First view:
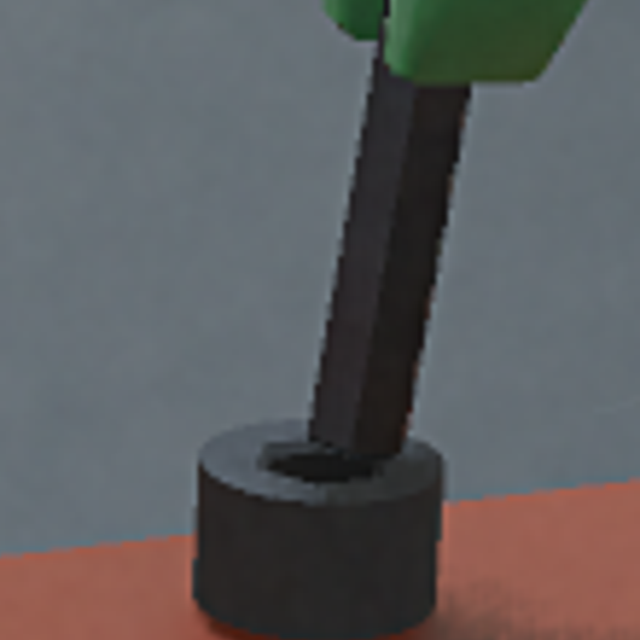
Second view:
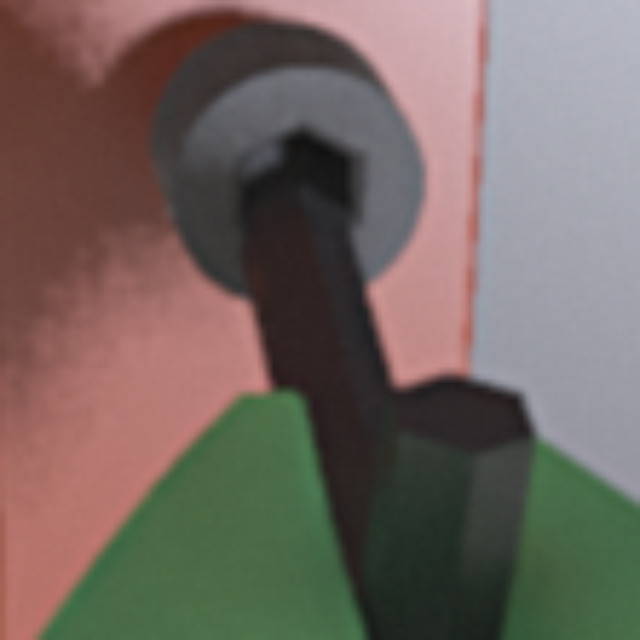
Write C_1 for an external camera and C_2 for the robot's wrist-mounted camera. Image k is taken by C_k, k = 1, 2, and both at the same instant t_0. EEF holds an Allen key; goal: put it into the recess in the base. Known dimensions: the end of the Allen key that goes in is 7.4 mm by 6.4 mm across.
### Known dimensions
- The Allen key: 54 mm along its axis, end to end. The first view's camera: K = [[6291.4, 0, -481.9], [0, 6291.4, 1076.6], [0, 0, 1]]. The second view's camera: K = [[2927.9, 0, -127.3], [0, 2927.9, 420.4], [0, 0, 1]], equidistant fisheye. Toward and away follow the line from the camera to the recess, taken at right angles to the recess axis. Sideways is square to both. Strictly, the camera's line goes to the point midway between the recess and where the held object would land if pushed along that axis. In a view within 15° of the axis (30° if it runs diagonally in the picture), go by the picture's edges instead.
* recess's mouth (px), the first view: [322, 460]
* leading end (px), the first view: [356, 441]
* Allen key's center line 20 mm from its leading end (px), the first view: [407, 158]
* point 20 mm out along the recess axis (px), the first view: [340, 175]
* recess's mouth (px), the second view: [299, 191]
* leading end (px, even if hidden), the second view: [291, 230]
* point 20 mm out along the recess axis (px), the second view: [360, 321]
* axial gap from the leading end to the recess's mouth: 0.0014 m
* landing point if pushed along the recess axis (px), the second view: [287, 222]
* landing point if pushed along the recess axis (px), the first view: [354, 461]

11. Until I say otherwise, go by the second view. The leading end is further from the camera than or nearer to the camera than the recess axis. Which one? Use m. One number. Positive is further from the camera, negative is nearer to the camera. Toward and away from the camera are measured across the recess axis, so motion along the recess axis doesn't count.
0.0016

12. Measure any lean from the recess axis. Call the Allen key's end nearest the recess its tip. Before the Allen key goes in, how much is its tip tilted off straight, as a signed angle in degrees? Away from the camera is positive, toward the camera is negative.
-4°

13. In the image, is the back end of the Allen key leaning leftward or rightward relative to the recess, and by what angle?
Leftward, 5°

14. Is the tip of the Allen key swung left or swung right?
It's swung right.

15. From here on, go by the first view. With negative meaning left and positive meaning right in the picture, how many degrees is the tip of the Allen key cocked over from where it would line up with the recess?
-6°

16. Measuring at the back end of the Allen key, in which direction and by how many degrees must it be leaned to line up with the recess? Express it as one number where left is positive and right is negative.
+6°
